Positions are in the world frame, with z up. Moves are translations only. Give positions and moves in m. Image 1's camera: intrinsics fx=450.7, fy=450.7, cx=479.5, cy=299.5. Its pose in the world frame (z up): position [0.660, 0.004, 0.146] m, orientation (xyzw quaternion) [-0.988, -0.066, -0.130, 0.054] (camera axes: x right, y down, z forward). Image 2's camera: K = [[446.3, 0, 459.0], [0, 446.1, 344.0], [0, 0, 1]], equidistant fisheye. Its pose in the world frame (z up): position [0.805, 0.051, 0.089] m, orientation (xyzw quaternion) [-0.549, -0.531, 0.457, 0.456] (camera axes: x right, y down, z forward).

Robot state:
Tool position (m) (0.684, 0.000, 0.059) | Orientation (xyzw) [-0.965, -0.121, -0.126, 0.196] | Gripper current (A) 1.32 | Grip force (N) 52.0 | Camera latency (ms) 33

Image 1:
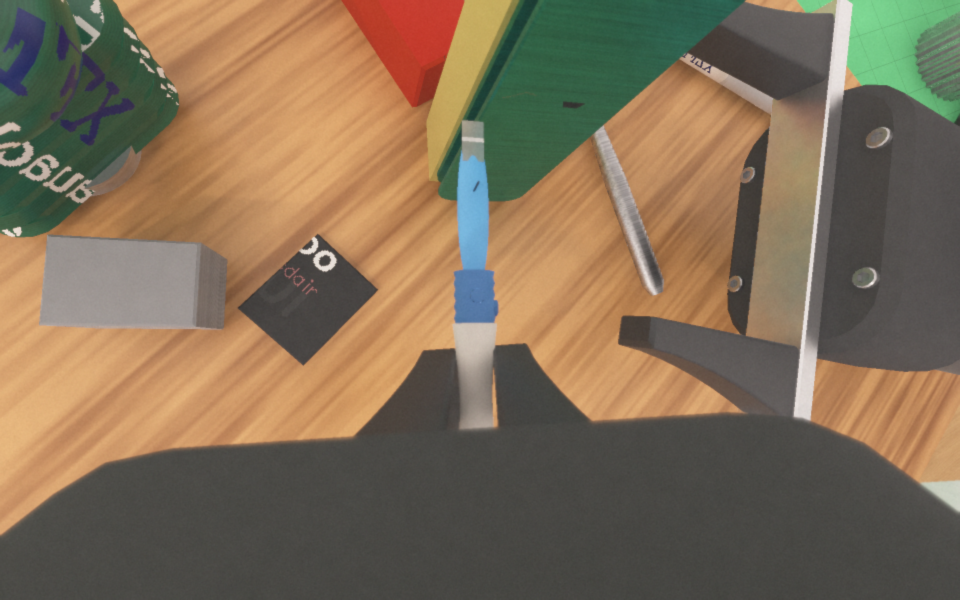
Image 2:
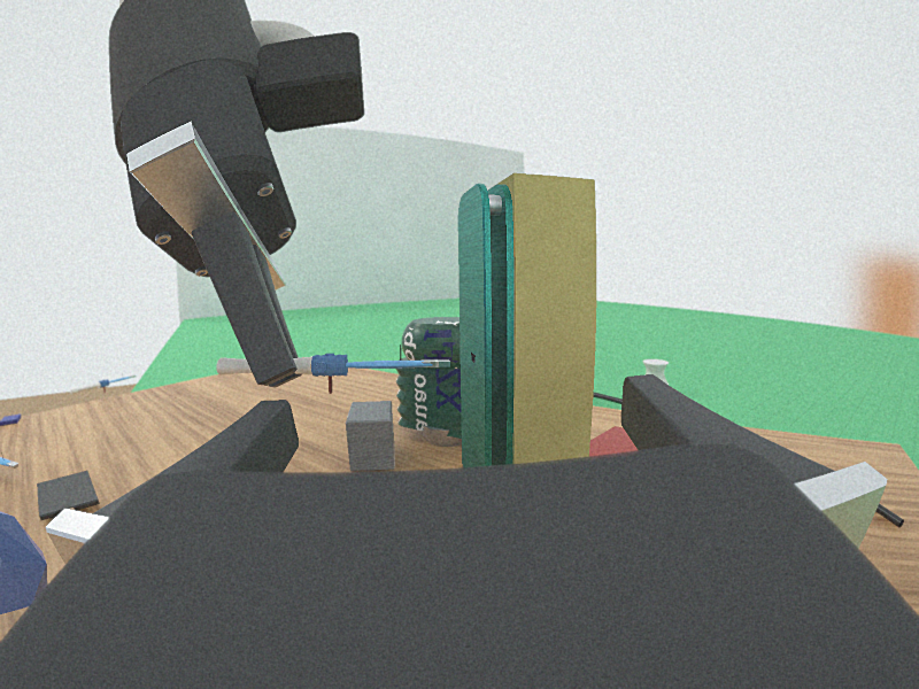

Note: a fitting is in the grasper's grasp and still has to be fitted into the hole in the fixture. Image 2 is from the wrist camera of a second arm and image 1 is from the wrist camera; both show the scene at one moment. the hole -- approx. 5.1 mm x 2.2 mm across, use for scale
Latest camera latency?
33 ms
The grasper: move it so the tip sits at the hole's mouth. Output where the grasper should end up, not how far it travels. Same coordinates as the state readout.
(0.703, 0.006, 0.064)
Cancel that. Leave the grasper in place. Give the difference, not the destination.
(0.000, 0.000, 0.000)
